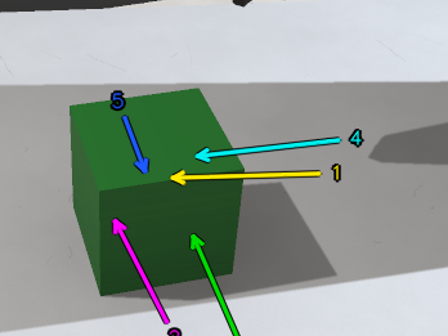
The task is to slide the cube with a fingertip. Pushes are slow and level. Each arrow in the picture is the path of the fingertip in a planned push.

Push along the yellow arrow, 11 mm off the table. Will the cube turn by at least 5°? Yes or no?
Yes
